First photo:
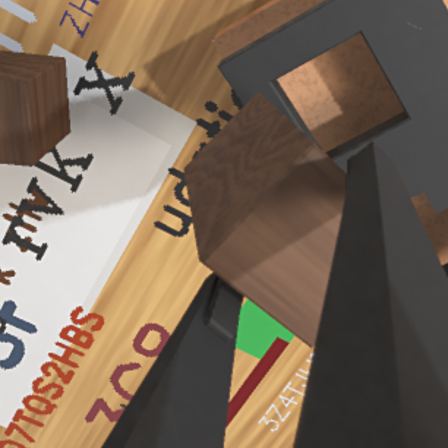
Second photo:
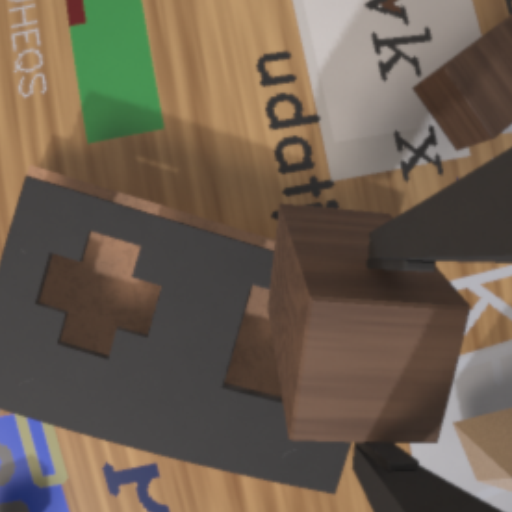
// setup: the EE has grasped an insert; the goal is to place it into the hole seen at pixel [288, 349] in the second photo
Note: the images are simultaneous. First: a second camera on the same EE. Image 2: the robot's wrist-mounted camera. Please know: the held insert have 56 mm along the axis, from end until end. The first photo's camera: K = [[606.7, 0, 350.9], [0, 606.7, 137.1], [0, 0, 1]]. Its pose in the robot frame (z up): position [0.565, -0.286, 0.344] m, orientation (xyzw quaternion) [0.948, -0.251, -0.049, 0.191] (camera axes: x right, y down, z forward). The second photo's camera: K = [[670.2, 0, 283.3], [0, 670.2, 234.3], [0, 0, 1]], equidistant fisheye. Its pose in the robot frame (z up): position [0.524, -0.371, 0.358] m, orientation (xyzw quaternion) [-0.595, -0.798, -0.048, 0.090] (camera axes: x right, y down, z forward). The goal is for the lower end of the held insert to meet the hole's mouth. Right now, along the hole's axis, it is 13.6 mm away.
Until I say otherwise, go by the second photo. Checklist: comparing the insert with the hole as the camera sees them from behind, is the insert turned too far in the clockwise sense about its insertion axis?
No
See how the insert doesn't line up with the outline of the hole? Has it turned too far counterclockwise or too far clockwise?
counterclockwise
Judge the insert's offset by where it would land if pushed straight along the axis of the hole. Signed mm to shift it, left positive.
6.6 mm
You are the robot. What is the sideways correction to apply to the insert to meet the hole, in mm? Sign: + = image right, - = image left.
-6.6 mm
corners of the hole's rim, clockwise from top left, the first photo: [271, 82], [360, 33], [408, 118], [323, 163]
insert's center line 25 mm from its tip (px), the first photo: [277, 193]
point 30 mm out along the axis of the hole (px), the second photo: [317, 368]
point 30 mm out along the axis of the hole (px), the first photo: [339, 146]
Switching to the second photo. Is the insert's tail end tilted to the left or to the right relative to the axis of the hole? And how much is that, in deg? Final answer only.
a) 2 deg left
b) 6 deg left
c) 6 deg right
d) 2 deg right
b
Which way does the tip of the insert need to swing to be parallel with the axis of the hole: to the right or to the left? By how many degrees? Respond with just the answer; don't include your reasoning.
6 deg left
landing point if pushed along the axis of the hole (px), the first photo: [265, 142]
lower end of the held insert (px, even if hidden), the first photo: [258, 163]
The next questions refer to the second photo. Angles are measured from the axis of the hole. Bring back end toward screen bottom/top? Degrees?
Toward screen top, 19°
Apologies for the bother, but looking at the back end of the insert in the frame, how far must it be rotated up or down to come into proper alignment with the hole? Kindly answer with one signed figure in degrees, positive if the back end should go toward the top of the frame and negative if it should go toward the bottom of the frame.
+19°
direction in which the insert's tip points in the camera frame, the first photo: [-0.30, -0.22, 0.93]
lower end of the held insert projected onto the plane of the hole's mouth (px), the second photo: [313, 260]
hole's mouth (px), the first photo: [340, 101]
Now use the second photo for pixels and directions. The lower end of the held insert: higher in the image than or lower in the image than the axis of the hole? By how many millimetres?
22.6 mm higher
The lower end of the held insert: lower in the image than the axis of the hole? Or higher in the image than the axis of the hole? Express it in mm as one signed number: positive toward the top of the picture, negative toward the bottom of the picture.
22.6
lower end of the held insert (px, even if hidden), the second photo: [327, 260]
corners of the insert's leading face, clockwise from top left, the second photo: [281, 205], [386, 215], [370, 312], [269, 305]
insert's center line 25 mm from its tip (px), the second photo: [346, 301]
